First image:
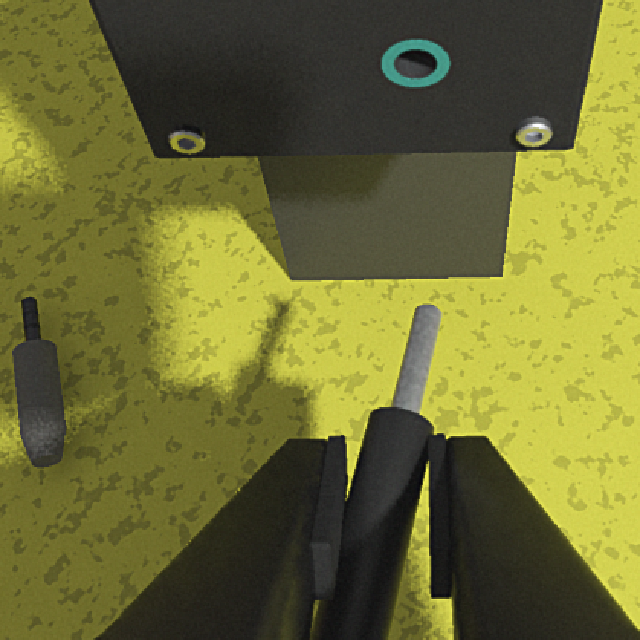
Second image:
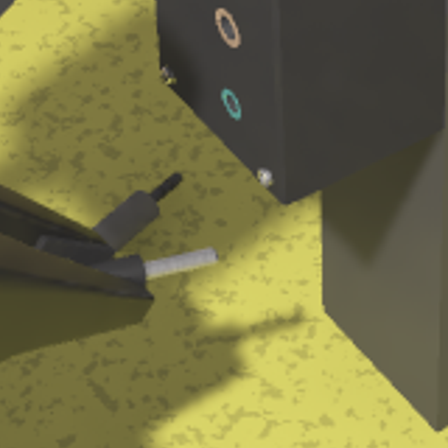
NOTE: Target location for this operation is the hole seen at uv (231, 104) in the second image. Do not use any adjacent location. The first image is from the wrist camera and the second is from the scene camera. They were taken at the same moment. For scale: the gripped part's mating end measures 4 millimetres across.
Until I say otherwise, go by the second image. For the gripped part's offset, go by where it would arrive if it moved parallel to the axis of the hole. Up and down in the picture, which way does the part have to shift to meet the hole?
Up
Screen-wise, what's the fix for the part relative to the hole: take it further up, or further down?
Take it further up on the screen.
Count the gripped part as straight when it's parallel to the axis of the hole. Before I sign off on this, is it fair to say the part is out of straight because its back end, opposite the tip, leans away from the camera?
Yes
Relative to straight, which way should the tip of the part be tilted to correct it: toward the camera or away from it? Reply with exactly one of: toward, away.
away
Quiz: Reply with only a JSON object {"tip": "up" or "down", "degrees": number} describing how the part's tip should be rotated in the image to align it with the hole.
{"tip": "up", "degrees": 13}
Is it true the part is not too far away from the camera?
No
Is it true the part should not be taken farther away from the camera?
Yes
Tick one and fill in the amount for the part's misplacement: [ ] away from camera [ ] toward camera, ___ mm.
Away from camera, 31.6 mm
